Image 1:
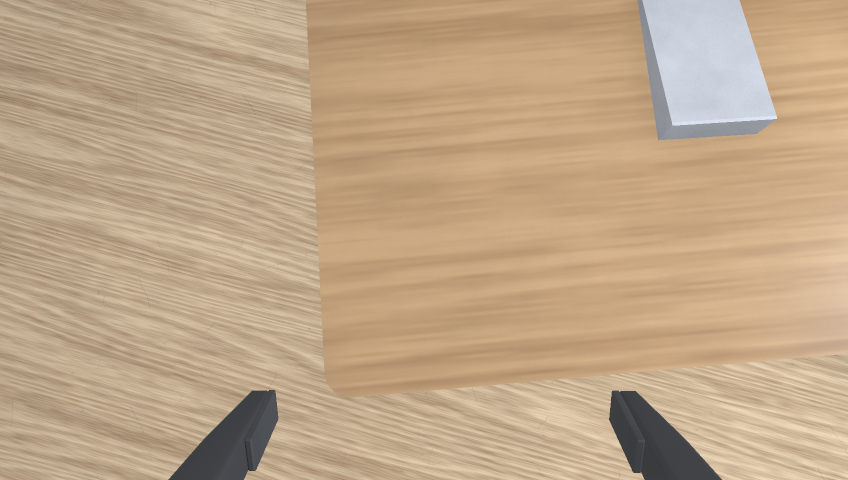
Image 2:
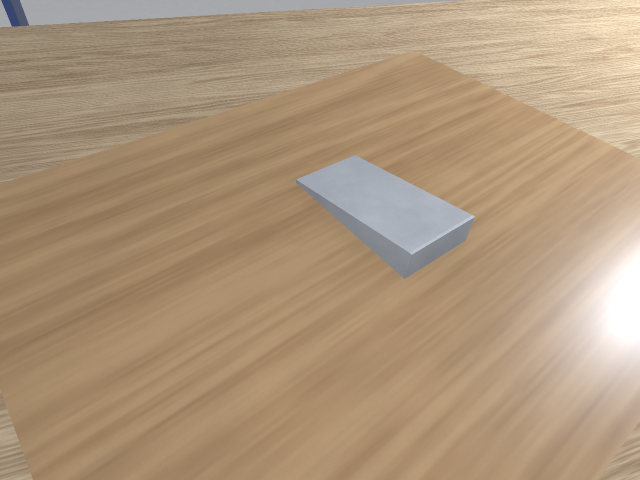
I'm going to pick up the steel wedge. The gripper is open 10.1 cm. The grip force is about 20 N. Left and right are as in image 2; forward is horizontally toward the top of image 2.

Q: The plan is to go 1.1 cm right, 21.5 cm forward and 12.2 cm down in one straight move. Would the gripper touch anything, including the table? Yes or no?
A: No
